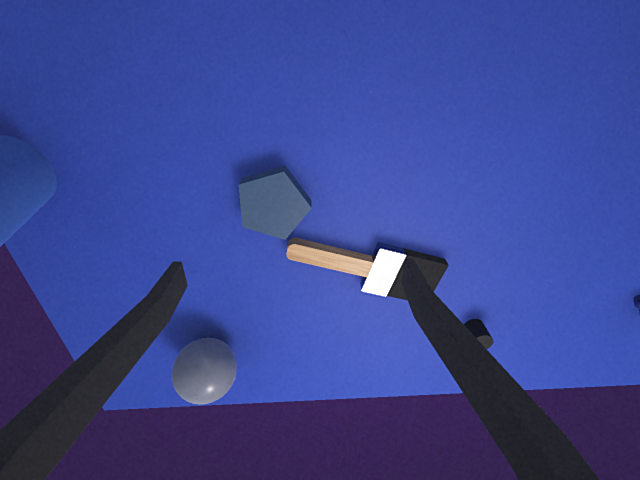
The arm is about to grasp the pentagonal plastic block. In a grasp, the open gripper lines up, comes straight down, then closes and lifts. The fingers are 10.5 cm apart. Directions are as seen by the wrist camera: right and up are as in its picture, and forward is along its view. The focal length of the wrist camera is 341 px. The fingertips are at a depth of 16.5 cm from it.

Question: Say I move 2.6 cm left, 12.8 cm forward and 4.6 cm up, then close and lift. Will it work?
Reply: Yes

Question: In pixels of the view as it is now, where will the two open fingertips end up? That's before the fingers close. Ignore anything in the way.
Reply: (214, 205) and (336, 204)
